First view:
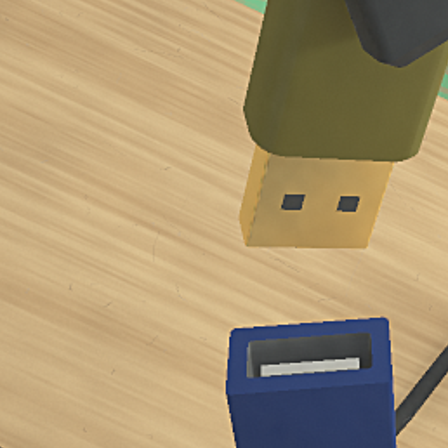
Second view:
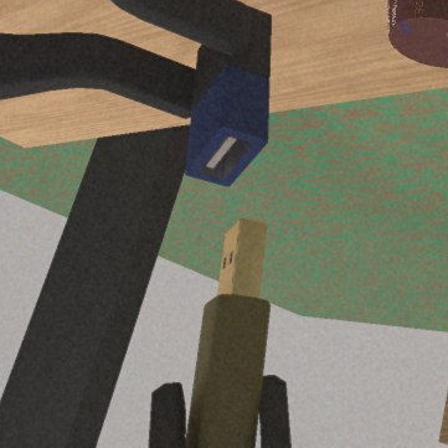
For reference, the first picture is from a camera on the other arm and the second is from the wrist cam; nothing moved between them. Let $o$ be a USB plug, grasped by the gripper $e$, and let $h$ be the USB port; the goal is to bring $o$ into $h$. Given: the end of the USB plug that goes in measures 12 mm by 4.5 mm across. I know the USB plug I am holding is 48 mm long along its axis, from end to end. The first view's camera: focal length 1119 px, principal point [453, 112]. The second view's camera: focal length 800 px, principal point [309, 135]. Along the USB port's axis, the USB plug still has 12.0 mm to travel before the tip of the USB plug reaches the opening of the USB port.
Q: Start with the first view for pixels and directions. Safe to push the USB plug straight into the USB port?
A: No. Tilt the USB plug's rear end 17 degrees to the left, pivoting on its tip. Twist it 11 degrees clockwise, as seen from its rear end. Move the USB plug 0.6 mm to the left and 4.4 mm nearer to the camera. Then push it straight in.
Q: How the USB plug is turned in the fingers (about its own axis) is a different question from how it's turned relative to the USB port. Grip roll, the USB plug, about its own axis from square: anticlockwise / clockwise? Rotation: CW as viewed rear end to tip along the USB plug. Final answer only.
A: clockwise
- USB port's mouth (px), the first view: [309, 354]
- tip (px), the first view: [303, 234]
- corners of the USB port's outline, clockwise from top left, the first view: [248, 341], [370, 331], [372, 368], [245, 378]
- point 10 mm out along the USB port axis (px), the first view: [301, 282]
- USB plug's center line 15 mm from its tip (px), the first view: [338, 106]
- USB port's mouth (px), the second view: [225, 158]
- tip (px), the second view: [246, 227]
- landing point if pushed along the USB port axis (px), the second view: [248, 166]
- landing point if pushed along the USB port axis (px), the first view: [312, 321]
